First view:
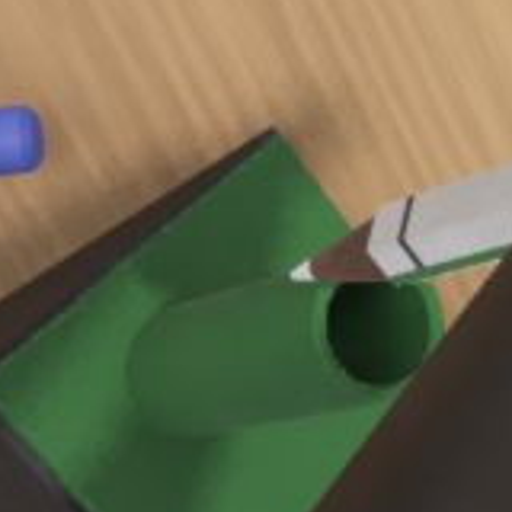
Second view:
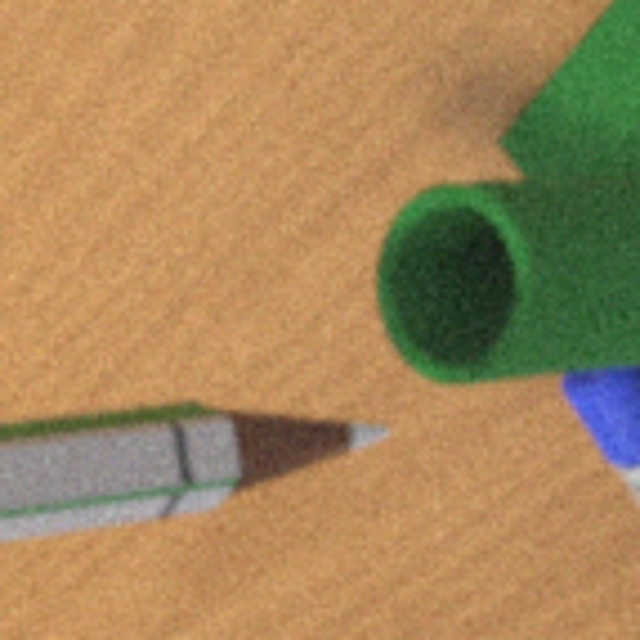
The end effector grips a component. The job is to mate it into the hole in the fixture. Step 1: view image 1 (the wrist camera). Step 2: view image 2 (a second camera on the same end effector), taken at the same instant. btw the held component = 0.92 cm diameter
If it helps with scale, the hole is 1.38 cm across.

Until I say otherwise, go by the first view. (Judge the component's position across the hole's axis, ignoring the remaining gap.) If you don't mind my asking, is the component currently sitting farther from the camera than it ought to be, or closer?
closer
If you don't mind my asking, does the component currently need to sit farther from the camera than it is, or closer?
farther
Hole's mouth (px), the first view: (383, 324)
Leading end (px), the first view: (294, 275)
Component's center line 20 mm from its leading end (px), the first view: (405, 242)
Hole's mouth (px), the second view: (446, 285)
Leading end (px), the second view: (385, 431)
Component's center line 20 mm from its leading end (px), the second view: (206, 454)
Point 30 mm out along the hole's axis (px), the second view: (165, 308)
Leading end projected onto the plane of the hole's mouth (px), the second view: (407, 428)
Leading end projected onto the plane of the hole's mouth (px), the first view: (280, 279)
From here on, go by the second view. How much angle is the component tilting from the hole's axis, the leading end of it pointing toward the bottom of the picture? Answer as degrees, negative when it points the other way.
0
